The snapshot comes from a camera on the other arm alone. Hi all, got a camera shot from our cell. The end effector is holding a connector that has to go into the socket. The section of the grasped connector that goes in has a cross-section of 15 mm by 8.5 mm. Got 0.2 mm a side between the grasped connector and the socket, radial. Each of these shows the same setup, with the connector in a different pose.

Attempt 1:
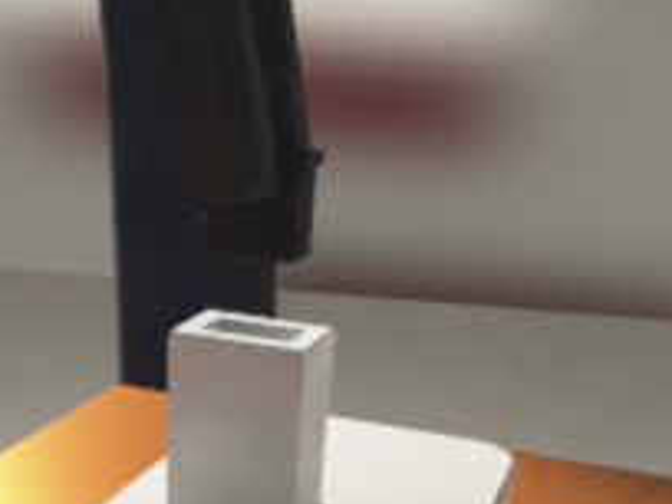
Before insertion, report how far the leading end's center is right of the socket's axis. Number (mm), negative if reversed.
0
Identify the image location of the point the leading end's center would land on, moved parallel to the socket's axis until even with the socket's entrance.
(253, 329)

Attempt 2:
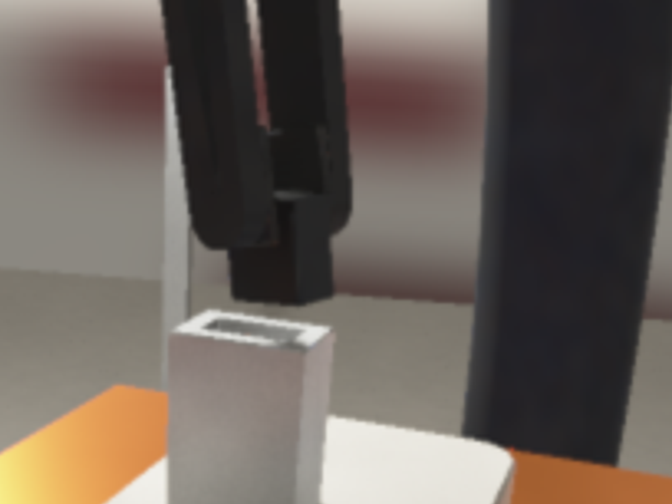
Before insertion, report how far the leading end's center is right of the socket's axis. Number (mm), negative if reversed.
4
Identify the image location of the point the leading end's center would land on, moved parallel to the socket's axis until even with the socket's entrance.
(280, 335)

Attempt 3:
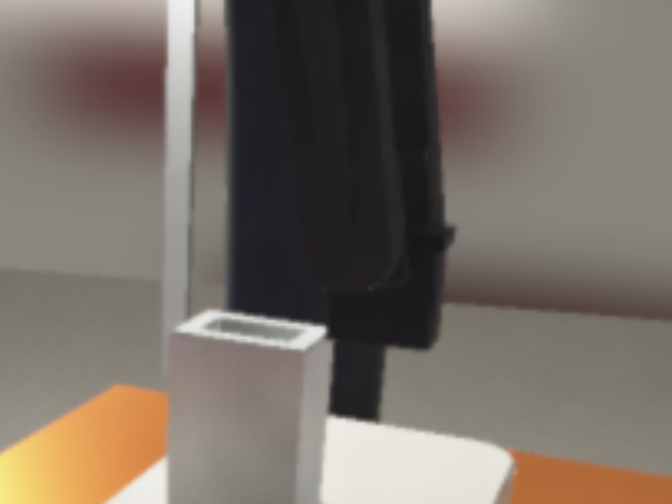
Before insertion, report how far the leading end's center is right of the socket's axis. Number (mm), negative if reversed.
19
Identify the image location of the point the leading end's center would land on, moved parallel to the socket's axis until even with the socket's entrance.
(379, 374)

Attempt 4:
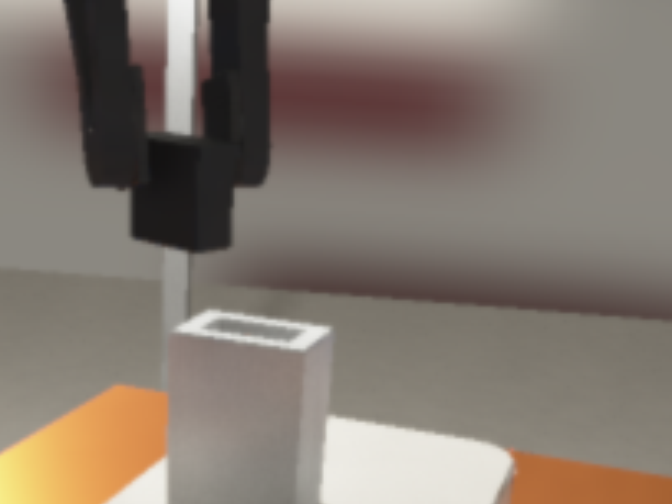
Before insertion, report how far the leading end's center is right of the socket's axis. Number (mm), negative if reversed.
-12
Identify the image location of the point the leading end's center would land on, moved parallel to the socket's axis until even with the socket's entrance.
(178, 318)

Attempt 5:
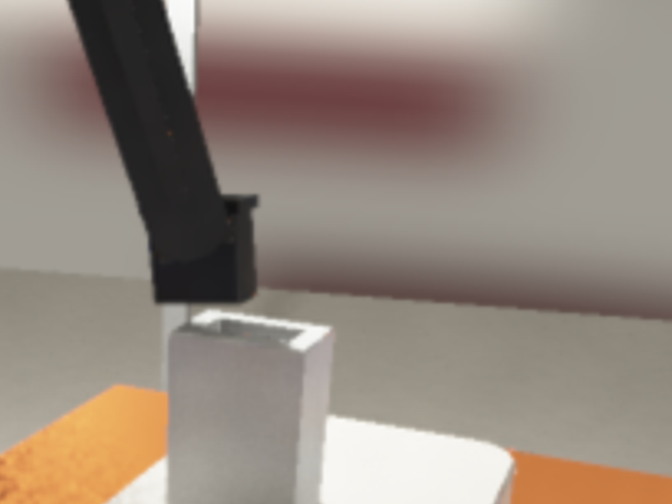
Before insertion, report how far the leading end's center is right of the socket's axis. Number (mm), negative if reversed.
-8
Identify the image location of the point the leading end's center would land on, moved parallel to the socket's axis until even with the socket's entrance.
(205, 322)

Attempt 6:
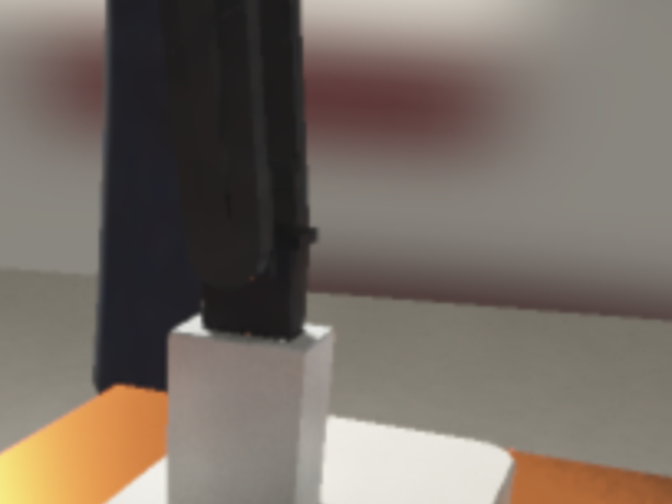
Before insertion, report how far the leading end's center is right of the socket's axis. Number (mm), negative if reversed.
0
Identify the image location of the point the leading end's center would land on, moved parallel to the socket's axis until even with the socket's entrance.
(253, 329)

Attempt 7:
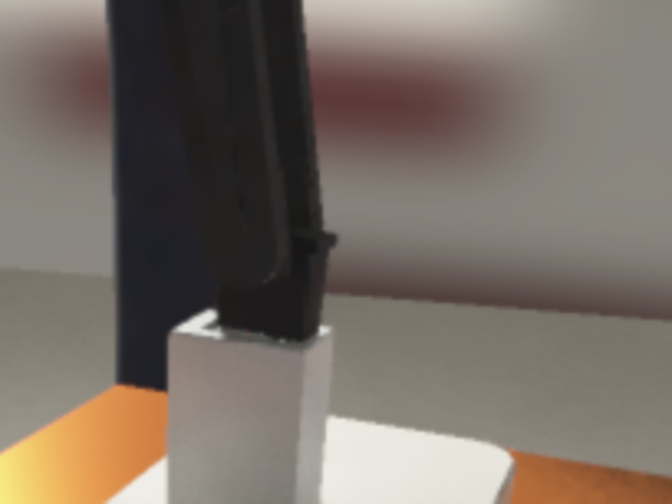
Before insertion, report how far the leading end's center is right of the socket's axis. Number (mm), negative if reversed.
2
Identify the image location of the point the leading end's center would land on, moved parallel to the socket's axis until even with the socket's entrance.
(267, 332)

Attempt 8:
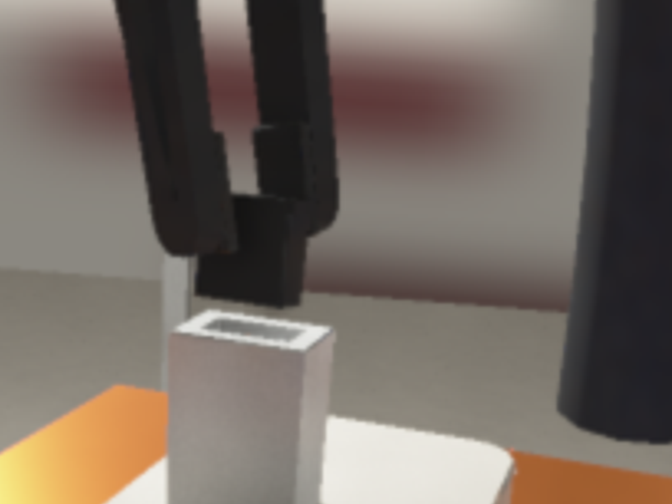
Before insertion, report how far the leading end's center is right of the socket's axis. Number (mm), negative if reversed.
-1
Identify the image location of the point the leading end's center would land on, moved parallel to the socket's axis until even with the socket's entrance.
(245, 335)
